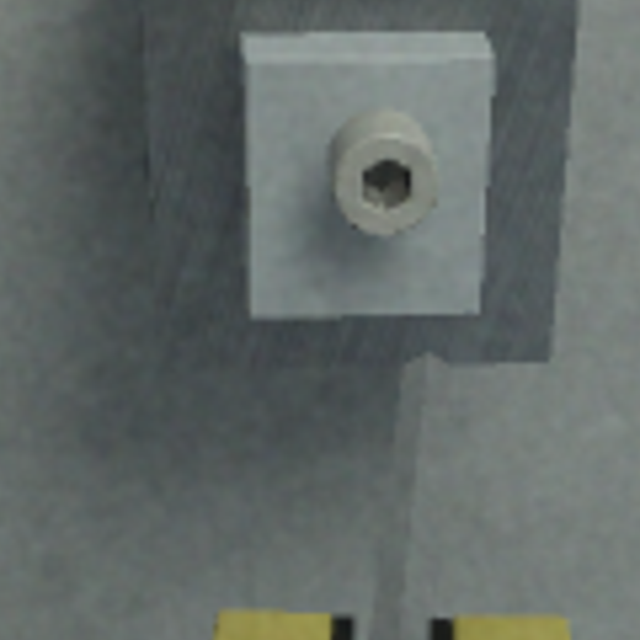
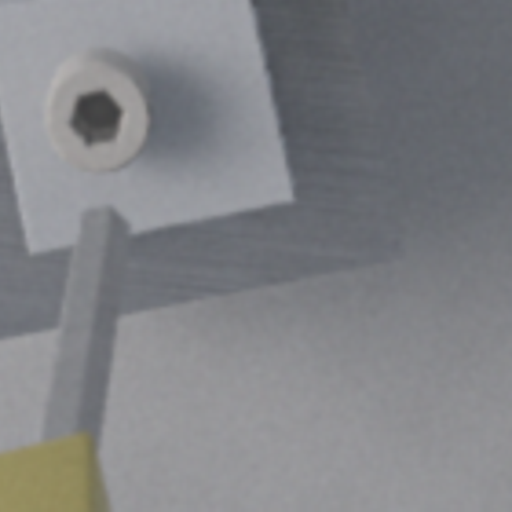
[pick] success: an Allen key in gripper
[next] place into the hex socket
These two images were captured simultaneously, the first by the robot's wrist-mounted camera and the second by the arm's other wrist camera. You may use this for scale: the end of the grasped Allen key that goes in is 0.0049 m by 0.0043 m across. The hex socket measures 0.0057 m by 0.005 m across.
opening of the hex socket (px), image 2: (98, 118)
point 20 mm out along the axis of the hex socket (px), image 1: (410, 273)
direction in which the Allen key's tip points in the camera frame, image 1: [0.04, -0.54, 0.84]
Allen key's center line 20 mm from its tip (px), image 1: (417, 476)
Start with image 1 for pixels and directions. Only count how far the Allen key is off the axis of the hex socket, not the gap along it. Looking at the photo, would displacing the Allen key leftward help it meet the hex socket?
No
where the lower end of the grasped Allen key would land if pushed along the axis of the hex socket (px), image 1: (382, 206)
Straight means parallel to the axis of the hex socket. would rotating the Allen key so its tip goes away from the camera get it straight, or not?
no
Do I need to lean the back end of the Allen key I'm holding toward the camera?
No.
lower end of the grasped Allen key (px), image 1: (427, 377)
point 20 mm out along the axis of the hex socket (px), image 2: (88, 175)
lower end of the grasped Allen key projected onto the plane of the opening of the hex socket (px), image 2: (118, 118)
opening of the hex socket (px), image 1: (386, 187)
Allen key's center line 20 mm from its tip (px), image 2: (83, 356)
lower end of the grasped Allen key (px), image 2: (104, 229)
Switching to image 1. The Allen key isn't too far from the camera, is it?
Yes, it is.
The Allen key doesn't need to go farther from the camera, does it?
No, it doesn't.
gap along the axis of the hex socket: 36.4 mm
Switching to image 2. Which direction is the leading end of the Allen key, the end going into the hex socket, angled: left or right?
right
